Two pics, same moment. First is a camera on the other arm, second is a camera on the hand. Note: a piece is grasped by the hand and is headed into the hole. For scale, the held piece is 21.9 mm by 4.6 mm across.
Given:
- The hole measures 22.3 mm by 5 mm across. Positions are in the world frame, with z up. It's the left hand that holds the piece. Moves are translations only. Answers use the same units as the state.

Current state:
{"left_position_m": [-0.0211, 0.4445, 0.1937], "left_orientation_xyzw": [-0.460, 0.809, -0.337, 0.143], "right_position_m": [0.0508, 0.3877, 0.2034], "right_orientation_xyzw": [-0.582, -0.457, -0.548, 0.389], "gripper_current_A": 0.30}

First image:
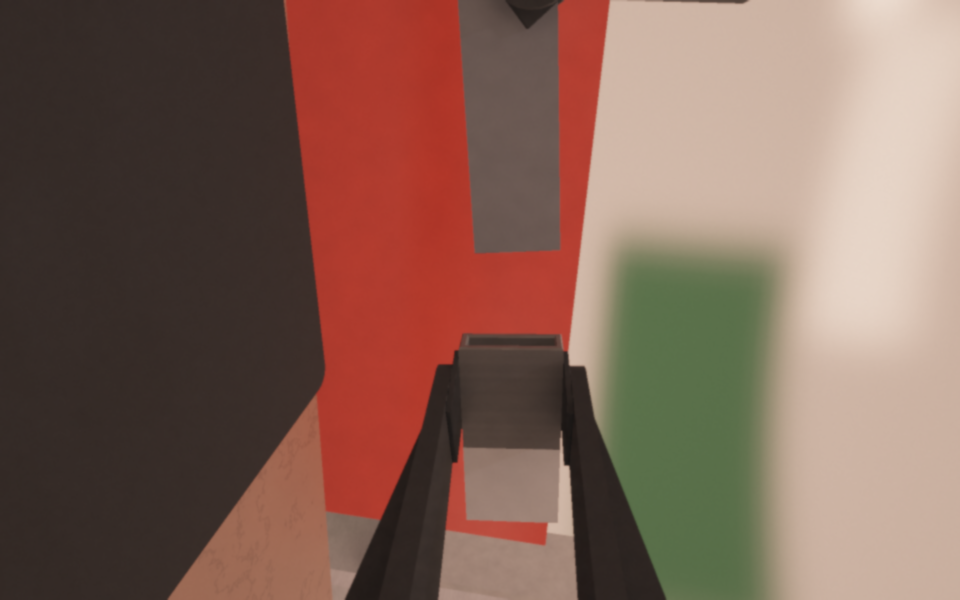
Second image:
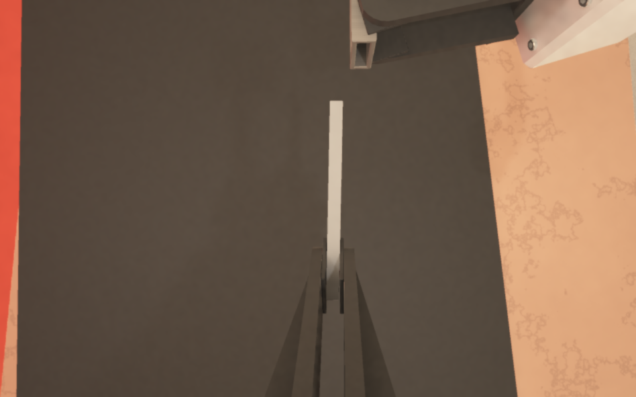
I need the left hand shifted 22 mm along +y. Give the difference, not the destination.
[0.0000, 0.0220, 0.0000]
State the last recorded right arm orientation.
[-0.582, -0.457, -0.548, 0.389]
